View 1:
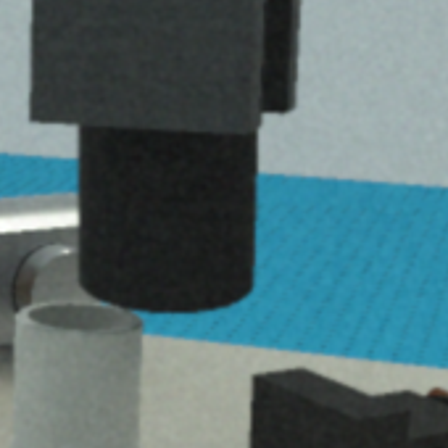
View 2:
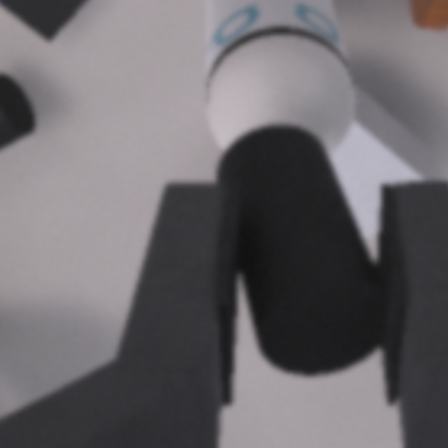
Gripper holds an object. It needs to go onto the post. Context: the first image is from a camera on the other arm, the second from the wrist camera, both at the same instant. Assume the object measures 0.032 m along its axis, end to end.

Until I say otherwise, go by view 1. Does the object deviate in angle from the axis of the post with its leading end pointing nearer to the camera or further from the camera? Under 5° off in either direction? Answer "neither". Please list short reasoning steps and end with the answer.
Leading end at (165, 283)
10 mm back along its center line: (166, 177)
If it were straight, that would be at (169, 174)
The difference has a component of 2.4 px nearer to the camera
At about 1.95 px/mm, that's 2.4 / 1.95 = 1.2 mm
Its rear end leans asin(1.2 / 10) = 7° that way, so its leading end points further from the camera
Final answer: further
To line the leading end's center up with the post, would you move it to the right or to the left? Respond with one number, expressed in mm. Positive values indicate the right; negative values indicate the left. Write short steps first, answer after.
Leading end at (165, 283), post at (79, 316)
Gap along the axis ≈ 3.1 mm
Pushed straight on, it lands at (164, 316)
Its miss has a component of 84.7 px to the right
Scale that way ≈ 11.22 px/mm
Offset = 84.7 / 11.22 = 7.5 mm
Final answer: -7.5
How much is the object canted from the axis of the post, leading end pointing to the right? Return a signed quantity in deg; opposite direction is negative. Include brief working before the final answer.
Leading end at (165, 283)
10 mm back along its center line: (166, 177)
If it were straight, that would be at (169, 174)
The difference has a component of 2.6 px to the left
At about 11.42 px/mm, that's 2.6 / 11.42 = 0.2 mm
Its rear end leans asin(0.2 / 10) = 1° that way, so its leading end points to the right
Final answer: 1
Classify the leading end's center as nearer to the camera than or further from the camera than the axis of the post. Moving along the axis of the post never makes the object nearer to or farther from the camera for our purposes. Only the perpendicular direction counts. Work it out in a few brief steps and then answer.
View 1: leading end at (165, 283), post at (79, 316)
View 2: leading end at (272, 169), post at (292, 196)
Let g be the gap along the axis, d the offset away from view 1's camera, and s the offset to the right in view 1
s ≈ 7.5 mm
In view 1 it looks 3.3 mm out along the axis: 0.97 g + 0.25 d - 0.01 s = 3.3
In view 2 it looks -2.2 mm across the axis (right is positive): -1.0 d - 0.09 s = -2.2
Solving: g = 3.1 mm, d = 1.5 mm
Final answer: further
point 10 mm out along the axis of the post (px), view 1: (82, 207)
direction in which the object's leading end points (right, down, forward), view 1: [0.03, 0.97, 0.26]
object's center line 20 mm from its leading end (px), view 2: (303, 263)
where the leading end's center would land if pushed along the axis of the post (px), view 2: (271, 157)
